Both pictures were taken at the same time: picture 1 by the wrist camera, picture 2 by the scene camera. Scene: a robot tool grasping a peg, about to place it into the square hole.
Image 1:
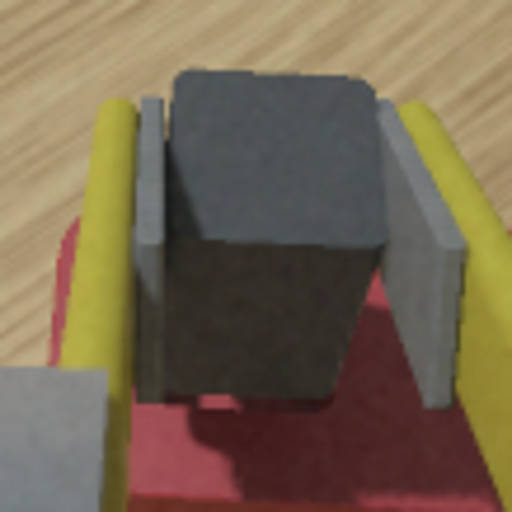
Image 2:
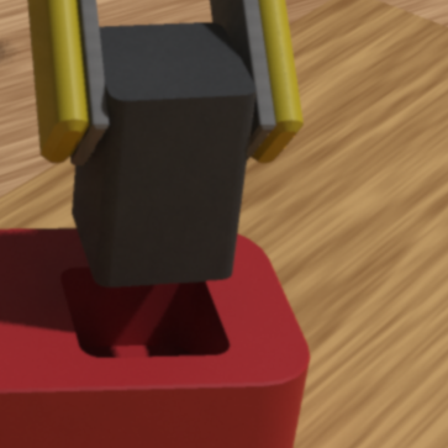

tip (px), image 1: (240, 315)
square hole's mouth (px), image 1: (241, 325)
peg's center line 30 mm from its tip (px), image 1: (277, 155)
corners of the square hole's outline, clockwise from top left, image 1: (152, 242), (330, 251), (336, 415), (145, 404)
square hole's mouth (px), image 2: (143, 310)
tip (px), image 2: (150, 241)
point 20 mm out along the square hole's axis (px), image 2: (159, 193)
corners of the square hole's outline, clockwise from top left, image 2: (57, 267), (199, 265), (234, 355), (82, 358)
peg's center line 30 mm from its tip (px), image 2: (168, 61)
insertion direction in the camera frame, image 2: [-0.07, 0.88, 0.47]
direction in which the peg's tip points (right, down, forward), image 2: [-0.04, 0.87, 0.49]
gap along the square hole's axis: 0.0093 m
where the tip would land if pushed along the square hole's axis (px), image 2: (143, 294)
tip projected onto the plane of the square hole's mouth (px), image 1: (234, 353)
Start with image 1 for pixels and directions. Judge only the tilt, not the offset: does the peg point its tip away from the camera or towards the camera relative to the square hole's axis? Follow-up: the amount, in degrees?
towards, 1°
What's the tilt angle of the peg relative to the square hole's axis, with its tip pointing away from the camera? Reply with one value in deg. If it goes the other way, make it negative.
-1
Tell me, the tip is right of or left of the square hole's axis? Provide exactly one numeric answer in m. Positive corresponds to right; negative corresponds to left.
-0.0002
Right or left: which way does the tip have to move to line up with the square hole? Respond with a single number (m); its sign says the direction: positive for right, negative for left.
0.0002
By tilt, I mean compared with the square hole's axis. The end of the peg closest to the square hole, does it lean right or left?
It leans left.
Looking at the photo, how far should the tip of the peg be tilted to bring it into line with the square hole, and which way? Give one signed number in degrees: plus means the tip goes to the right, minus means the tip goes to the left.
2°
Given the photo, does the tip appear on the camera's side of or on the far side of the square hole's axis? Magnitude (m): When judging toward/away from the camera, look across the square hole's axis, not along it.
camera's side, 0.0038 m
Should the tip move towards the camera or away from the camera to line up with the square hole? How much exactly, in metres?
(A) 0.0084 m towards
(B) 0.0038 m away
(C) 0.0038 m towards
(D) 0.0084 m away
B
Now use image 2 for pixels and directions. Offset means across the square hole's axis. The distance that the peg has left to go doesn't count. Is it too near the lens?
No
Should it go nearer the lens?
Yes
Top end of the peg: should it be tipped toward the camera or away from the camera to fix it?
away
